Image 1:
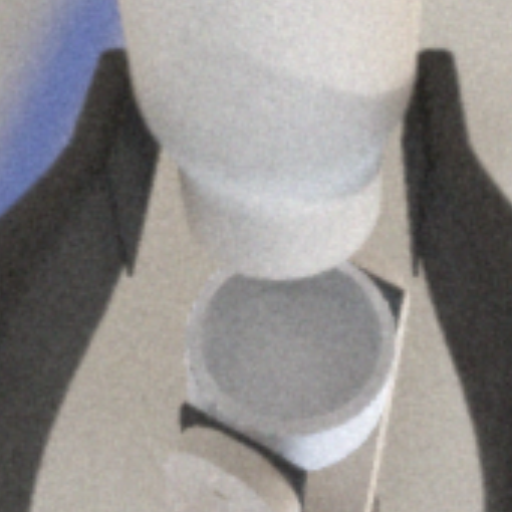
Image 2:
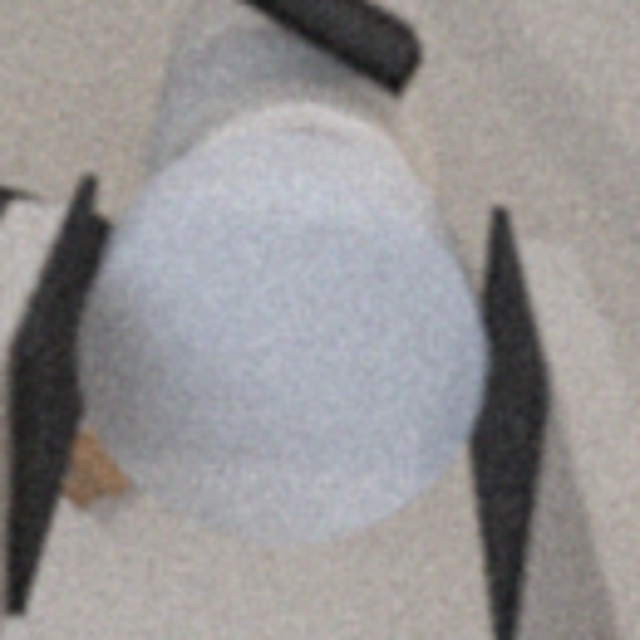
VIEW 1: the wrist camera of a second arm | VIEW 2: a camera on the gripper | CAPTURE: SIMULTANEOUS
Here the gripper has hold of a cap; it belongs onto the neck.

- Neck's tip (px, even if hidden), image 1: (282, 198)
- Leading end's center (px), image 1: (291, 331)
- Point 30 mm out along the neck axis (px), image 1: (289, 319)
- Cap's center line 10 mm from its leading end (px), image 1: (288, 365)
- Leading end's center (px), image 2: (285, 312)
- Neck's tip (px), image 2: (296, 233)
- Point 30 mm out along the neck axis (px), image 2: (303, 326)
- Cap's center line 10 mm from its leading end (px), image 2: (281, 356)
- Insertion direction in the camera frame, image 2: [-0.01, -0.26, 0.97]
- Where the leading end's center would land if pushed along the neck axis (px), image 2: (280, 220)
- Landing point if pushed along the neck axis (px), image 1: (285, 210)
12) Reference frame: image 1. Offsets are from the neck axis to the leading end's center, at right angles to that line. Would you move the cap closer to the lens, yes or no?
No
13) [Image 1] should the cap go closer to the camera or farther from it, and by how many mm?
farther from the camera, 2.2 mm
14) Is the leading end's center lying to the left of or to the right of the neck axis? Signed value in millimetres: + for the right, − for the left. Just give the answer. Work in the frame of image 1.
0.2
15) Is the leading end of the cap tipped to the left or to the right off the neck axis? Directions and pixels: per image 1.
Right
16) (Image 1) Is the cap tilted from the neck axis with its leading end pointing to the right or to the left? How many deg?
4° right
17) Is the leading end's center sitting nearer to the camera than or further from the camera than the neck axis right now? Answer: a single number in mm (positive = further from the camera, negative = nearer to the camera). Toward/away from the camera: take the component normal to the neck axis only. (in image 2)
-1.5
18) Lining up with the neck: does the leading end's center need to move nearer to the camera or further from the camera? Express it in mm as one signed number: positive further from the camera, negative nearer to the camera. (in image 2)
1.5
